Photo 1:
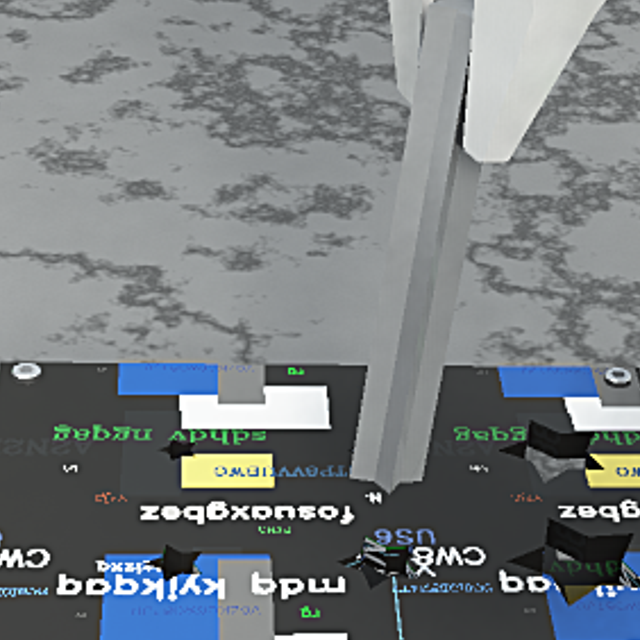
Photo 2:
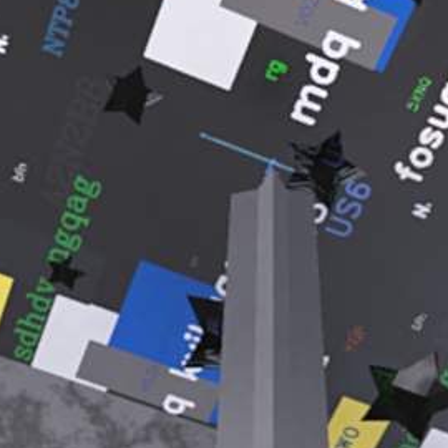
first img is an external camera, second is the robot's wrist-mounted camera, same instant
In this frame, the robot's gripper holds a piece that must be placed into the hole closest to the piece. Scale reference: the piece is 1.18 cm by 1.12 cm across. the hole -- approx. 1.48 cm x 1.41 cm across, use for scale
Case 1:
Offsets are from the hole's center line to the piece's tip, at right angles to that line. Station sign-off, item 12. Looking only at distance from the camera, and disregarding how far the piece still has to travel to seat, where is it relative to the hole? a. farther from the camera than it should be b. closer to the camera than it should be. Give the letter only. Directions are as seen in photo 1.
b
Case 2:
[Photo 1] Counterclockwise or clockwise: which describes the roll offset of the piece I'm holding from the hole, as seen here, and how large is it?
Counterclockwise, 22°.
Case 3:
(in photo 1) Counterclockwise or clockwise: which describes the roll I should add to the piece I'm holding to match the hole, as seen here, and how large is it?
Clockwise, 22°.
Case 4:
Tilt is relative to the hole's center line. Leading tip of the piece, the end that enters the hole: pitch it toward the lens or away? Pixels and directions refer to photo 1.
Away
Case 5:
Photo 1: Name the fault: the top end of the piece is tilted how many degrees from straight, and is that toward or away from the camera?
4 degrees away from the camera
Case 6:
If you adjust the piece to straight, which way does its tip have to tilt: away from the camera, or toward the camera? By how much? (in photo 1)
Away from the camera, 4 degrees
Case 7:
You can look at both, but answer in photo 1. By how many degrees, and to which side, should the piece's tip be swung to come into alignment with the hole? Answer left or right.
6 degrees, right
